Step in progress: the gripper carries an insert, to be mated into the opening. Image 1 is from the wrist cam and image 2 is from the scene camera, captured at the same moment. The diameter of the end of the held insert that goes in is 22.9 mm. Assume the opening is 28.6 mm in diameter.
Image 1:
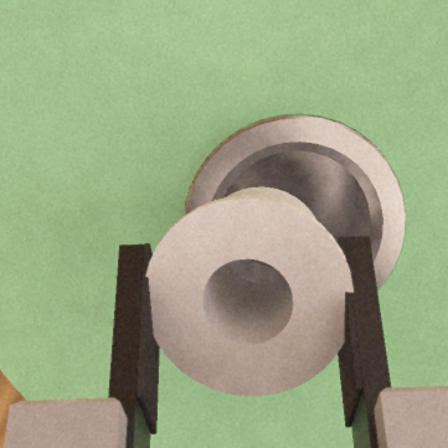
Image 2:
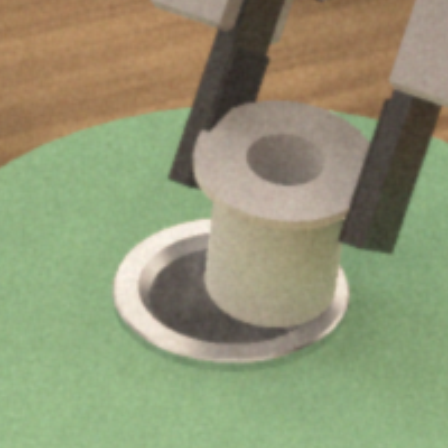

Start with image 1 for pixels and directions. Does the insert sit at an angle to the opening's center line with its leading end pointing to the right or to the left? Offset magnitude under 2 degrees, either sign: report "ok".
right
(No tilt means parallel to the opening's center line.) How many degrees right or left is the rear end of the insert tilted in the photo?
5° left.
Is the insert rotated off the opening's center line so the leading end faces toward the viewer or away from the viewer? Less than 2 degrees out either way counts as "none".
away
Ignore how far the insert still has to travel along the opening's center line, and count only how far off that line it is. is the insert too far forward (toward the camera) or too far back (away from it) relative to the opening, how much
too far back, 1.7 mm
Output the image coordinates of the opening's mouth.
[294, 230]
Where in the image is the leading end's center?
[261, 249]
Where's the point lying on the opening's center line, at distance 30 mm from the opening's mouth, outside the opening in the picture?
[310, 294]
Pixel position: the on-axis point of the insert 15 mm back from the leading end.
[254, 274]
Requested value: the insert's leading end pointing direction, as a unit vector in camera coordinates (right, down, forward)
[0.09, -0.36, 0.93]
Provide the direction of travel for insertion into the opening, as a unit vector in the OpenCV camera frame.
[-0.01, -0.41, 0.91]
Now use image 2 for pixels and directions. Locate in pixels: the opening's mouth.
[231, 286]
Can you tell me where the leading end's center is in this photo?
[270, 281]
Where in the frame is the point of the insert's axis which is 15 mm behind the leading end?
[278, 217]
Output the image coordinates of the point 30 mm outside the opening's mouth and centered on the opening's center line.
[236, 145]
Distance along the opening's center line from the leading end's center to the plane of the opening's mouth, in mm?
2.0 mm
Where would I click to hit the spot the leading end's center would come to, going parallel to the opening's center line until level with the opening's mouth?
[270, 290]
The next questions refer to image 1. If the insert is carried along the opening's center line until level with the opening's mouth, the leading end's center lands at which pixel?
[260, 245]
